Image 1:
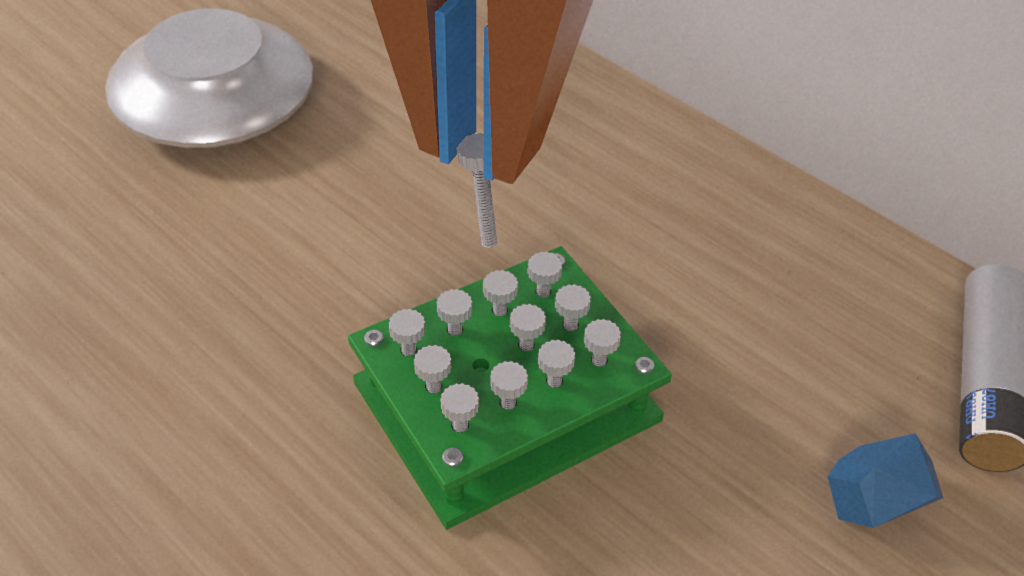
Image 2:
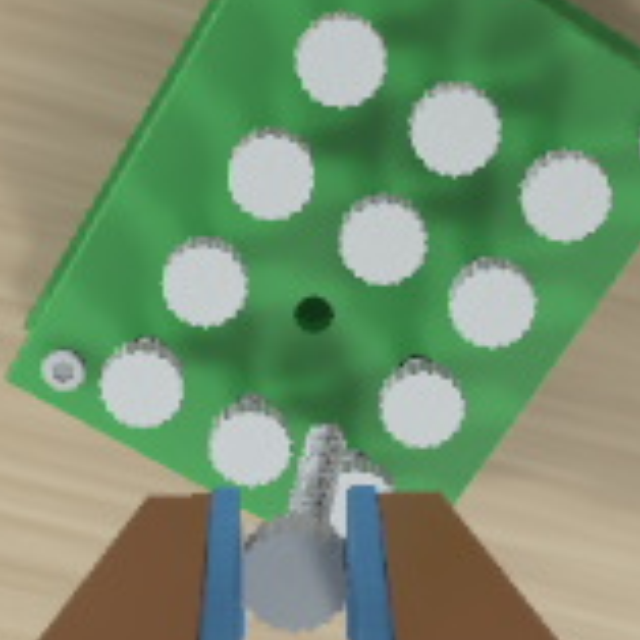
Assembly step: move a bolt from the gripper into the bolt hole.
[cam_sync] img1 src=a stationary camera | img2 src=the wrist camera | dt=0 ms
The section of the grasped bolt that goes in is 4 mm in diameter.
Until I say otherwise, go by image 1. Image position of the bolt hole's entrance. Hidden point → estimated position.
x=480, y=365
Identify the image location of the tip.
x=489, y=243
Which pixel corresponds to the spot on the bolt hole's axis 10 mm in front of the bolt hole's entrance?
x=481, y=341
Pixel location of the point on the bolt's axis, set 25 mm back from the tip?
x=479, y=162
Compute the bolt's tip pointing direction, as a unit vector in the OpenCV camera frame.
[0.07, 0.71, 0.70]
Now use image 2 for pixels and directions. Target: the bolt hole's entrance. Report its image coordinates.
x=313, y=314
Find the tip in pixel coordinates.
x=325, y=440
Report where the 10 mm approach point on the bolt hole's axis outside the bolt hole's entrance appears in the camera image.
x=315, y=344
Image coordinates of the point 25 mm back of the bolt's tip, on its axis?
x=298, y=557
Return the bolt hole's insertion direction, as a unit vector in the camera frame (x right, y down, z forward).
[0.02, -0.44, 0.90]
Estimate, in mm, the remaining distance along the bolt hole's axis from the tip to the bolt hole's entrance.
44.6 mm
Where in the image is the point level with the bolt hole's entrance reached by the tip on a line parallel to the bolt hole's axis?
x=318, y=288
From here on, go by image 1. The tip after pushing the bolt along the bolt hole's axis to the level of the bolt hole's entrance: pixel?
x=488, y=357
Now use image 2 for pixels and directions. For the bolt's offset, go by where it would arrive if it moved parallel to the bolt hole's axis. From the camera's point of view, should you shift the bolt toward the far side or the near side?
The far side
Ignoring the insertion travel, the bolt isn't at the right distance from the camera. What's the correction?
Move it farther from the camera.
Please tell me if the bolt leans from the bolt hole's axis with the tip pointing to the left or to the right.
Right
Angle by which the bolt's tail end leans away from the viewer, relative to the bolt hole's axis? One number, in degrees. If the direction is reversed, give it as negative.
-0.5
